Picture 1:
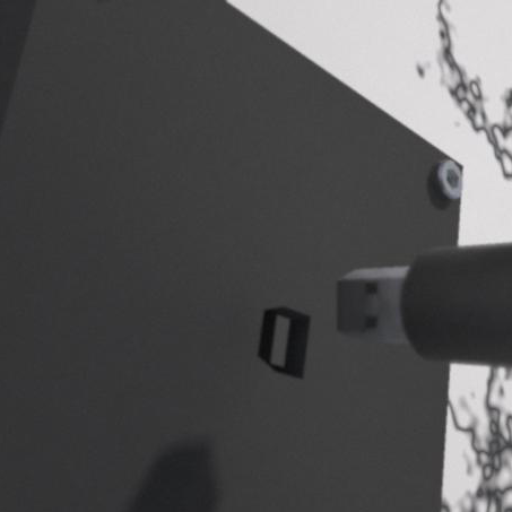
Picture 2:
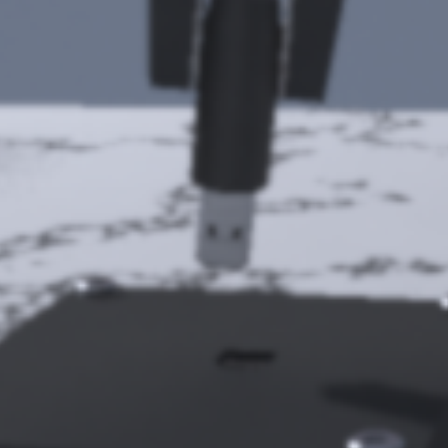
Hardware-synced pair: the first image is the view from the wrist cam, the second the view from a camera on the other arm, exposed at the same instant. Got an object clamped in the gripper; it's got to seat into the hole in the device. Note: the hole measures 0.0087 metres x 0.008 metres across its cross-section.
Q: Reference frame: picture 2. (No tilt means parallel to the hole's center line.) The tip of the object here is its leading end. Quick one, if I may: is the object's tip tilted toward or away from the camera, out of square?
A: Away
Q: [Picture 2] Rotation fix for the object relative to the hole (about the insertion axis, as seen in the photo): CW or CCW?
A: CW
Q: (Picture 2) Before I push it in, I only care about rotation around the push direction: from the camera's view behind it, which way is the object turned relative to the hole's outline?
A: Counterclockwise
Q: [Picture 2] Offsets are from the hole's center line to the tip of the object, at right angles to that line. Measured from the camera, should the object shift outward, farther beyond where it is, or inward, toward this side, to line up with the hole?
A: Outward
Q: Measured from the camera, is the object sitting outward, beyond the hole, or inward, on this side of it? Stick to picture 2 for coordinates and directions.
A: Inward
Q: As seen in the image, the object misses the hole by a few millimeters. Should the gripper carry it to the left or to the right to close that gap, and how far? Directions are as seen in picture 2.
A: To the right, 2.7 mm
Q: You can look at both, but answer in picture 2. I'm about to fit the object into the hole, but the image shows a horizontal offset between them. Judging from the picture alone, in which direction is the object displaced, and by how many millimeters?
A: Left, 2.7 mm.
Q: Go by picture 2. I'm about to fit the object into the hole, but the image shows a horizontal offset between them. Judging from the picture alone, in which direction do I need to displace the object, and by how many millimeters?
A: Right, 2.7 mm.
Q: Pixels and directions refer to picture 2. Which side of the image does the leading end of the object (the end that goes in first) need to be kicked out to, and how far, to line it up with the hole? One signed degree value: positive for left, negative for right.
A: -7°
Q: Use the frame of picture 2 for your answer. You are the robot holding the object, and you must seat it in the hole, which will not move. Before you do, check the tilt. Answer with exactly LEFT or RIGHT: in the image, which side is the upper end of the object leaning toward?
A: RIGHT
